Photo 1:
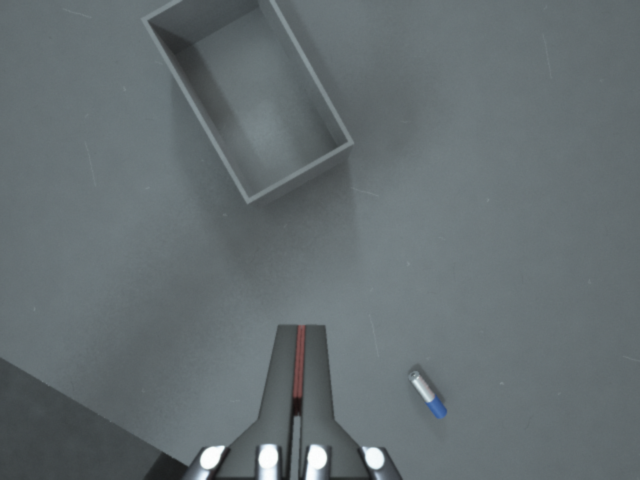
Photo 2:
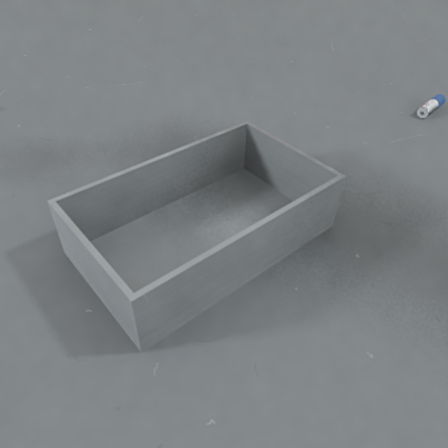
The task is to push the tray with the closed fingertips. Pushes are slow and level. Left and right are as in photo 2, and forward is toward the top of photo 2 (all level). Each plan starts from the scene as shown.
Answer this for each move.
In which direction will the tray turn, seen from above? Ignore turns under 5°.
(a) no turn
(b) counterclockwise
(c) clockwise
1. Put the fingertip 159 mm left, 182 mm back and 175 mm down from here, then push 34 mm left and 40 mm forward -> c
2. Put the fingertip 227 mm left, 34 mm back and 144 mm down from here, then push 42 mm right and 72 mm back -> b
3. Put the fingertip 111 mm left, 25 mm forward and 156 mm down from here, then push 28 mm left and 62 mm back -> a
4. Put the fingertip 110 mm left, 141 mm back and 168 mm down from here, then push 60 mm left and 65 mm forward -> a
